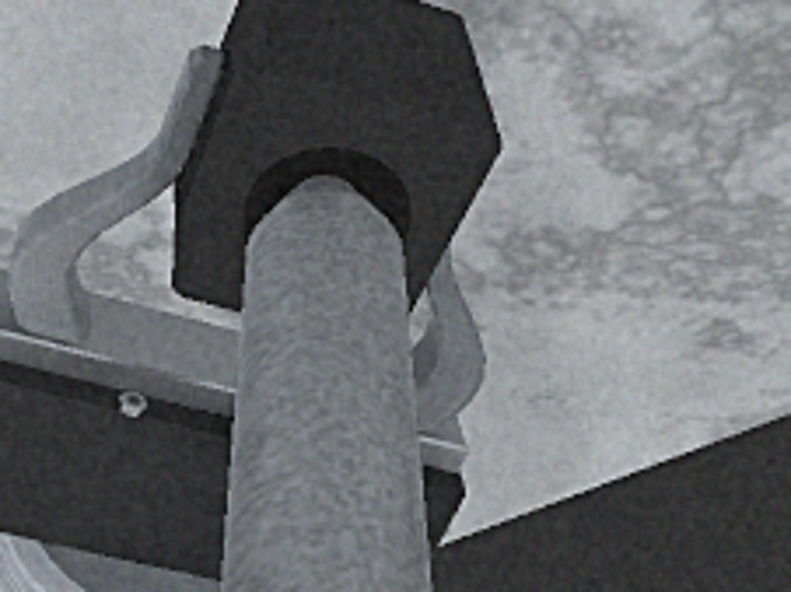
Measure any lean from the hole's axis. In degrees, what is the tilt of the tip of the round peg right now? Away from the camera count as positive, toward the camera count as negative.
+2°

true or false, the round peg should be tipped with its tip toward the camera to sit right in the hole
true

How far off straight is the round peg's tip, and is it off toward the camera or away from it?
2°, away from the camera

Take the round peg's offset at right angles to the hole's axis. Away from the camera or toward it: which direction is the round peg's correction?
Away from the camera.

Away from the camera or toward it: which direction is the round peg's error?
Toward the camera.

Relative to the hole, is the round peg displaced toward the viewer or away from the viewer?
Toward the viewer

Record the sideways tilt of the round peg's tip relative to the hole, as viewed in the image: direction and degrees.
Right, 3°

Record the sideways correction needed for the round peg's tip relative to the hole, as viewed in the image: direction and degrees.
Left, 3°

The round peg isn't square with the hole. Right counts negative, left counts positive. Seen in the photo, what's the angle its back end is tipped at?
3°
